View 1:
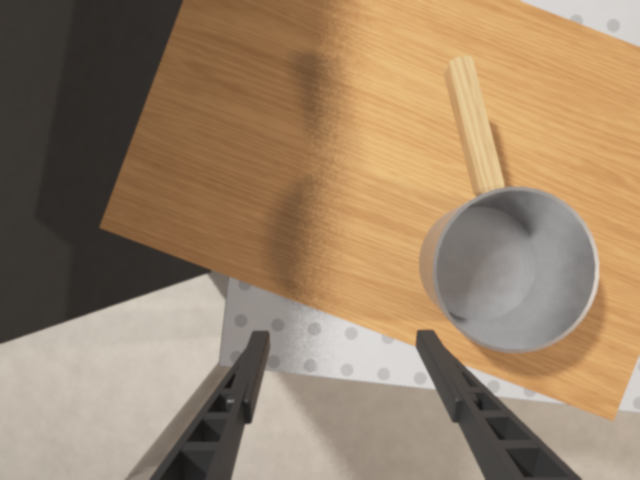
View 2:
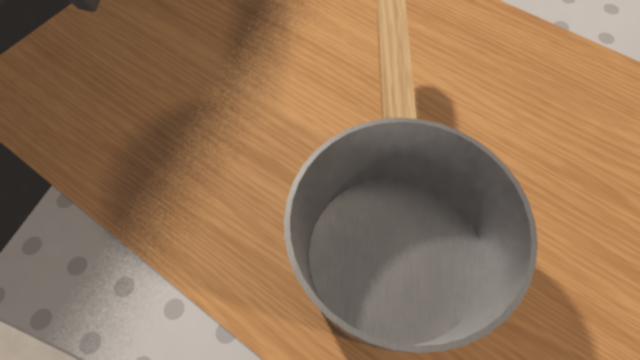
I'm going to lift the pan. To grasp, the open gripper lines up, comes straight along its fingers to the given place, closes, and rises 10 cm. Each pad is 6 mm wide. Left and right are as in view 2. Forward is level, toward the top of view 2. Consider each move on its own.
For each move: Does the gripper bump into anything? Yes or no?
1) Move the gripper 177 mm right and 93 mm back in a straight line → No
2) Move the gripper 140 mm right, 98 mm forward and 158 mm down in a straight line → Yes
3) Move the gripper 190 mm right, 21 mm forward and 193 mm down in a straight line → Yes
